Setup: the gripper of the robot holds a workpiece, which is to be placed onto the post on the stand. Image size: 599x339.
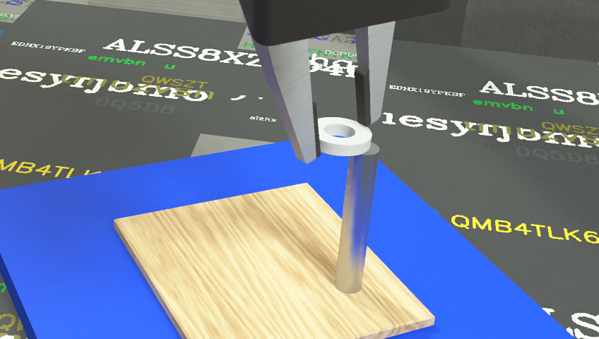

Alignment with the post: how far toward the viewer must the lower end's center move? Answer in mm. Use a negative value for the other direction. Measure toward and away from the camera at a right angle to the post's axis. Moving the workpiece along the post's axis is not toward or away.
-8.0
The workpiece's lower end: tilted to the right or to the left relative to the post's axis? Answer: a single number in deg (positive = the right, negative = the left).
-1
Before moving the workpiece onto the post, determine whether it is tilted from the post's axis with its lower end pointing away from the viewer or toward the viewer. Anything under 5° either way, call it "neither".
neither
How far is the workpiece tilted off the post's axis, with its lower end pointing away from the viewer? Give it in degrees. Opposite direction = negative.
-3
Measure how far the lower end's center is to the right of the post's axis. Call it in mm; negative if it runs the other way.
-8.8
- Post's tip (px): [364, 147]
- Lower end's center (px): [338, 142]
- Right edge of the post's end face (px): [379, 149]
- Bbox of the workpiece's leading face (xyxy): [306, 128, 369, 156]
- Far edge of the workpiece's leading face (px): [339, 129]
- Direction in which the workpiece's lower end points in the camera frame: [-0.10, 0.89, 0.45]
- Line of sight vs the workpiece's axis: 65°
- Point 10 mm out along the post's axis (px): [368, 120]
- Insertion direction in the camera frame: [-0.08, 0.87, 0.49]
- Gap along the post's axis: 5.1 mm
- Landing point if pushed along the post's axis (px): [336, 156]
